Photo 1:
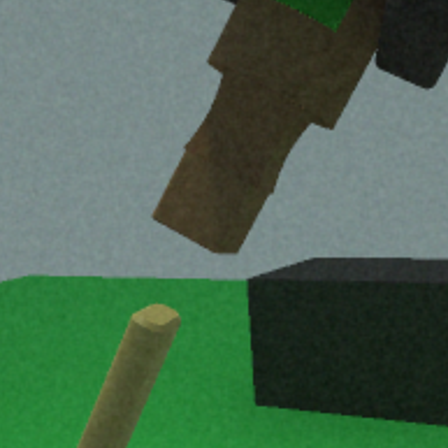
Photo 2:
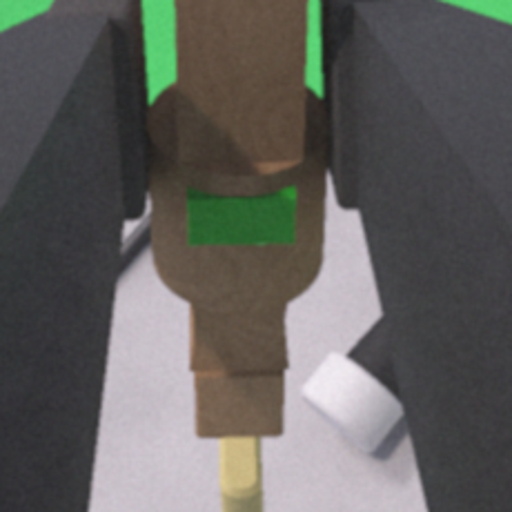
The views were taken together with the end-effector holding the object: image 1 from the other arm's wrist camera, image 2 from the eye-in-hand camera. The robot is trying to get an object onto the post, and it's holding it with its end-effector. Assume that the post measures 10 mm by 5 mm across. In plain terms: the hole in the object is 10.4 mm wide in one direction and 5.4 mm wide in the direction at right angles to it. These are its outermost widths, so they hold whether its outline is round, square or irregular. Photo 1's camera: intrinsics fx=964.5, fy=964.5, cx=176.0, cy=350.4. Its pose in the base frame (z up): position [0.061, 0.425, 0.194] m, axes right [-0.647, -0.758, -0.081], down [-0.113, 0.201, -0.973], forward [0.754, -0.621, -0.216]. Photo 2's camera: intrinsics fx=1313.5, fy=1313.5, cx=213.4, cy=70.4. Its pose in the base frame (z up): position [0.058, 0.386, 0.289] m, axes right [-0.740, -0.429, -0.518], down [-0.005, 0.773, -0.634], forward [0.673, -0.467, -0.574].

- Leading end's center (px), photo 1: [195, 237]
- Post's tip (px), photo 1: [159, 313]
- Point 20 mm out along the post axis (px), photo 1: [219, 172]
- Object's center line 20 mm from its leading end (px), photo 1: [271, 94]
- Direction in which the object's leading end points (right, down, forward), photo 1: [-0.46, 0.87, 0.19]
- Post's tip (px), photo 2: [240, 455]
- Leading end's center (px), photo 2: [237, 389]
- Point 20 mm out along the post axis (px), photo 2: [233, 350]
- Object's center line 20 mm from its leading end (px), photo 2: [237, 249]
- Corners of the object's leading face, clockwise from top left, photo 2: [194, 344], [276, 343], [283, 438], [195, 440]
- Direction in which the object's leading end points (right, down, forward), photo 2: [0.01, 0.85, 0.53]
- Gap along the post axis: 11 mm
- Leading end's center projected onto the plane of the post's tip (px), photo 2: [240, 444]
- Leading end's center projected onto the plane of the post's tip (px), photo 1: [163, 312]
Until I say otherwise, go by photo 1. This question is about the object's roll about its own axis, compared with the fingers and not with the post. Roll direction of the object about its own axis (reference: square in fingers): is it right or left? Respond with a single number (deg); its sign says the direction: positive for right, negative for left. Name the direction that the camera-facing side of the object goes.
0.2
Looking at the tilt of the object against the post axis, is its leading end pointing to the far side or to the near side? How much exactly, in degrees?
9.1 degrees to the near side
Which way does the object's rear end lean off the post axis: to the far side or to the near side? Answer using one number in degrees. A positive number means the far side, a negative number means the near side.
9.1
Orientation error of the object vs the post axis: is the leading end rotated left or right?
Left
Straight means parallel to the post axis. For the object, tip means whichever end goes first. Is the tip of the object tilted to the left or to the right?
The tip is tilted to the left.
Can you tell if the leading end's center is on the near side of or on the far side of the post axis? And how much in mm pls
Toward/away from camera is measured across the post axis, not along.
1 mm to the far side
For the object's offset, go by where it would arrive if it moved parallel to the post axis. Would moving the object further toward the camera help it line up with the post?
Yes
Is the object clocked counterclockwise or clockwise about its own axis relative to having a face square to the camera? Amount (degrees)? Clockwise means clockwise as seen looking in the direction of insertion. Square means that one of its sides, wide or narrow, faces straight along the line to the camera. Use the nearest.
11.8 degrees clockwise
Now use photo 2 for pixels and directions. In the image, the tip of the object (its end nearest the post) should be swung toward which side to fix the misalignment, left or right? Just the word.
right
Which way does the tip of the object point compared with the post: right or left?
Left
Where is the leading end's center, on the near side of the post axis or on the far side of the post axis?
Far side
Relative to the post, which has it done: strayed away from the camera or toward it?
away
